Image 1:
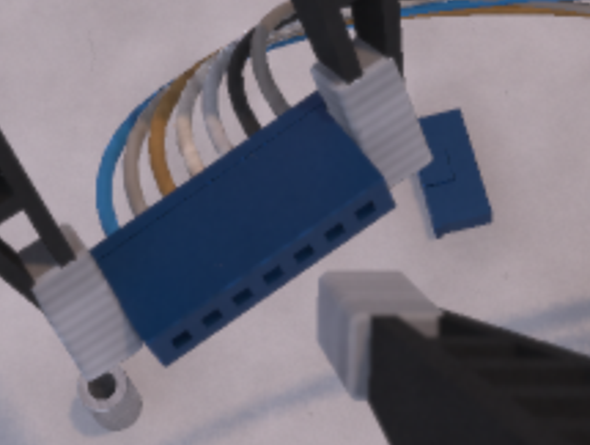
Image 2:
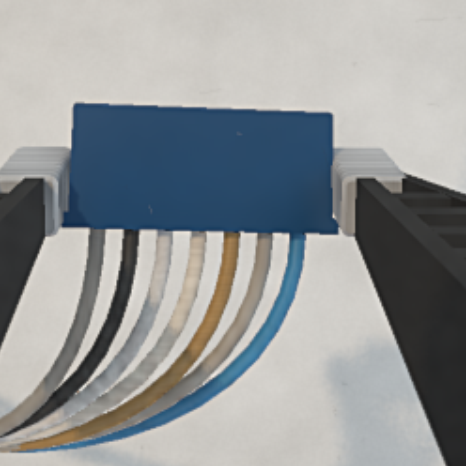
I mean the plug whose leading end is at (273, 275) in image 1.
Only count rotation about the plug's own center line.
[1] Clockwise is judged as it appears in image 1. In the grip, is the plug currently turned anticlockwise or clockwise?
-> anticlockwise
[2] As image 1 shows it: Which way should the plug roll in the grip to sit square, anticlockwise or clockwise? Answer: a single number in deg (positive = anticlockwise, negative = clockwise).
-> -6
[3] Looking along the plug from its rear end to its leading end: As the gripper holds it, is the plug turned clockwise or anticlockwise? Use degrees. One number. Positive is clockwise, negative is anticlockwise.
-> 6
